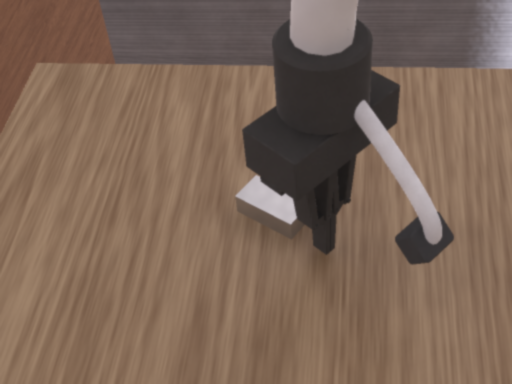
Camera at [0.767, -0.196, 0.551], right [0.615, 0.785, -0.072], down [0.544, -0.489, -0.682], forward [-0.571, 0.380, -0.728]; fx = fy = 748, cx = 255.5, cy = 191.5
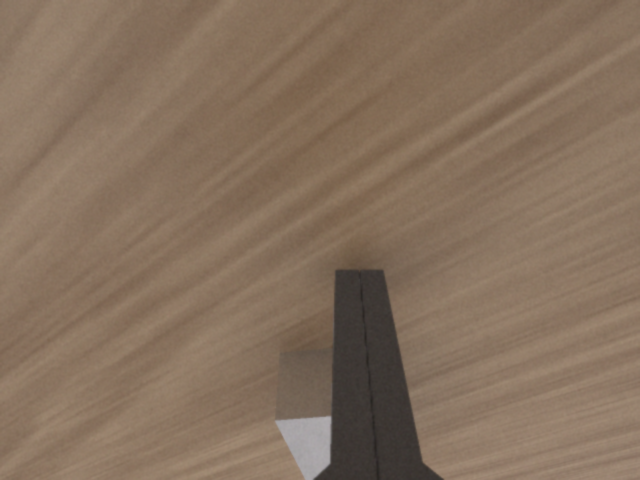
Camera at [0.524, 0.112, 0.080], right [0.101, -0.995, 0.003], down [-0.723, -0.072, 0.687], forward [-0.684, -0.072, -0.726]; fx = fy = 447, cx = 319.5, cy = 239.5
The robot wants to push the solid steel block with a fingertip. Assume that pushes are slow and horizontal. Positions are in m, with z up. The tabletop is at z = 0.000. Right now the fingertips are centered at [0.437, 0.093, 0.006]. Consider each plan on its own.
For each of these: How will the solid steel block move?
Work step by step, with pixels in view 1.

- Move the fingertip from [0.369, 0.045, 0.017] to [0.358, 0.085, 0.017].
Center of mass: [273, 206]
Path: [237, 223] to [263, 195]
Looking along the push, its line passes 0.013 m left of the center of mass.
Pushing on the left turns it clockwise.
Answer: It slides, and turns clockwise by about 30° (seen from above).

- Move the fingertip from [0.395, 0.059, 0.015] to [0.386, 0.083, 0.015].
Center of mass: [273, 206]
Path: [266, 232] to [280, 214]
Looking along the push, its line passes 0.013 m right of the center of mass.
Pushing on the right turns it counterclockwise.
Answer: It slides, and turns counterclockwise by about 15° (seen from above).

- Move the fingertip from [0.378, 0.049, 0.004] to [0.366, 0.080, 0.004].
Center of mass: [273, 206]
Path: [247, 235] to [265, 212]
Looking along the push, its line passes 0.007 m left of the center of mass.
Pushing on the left turns it clockwise.
Answer: It slides, and turns clockwise by about 10° (seen from above).
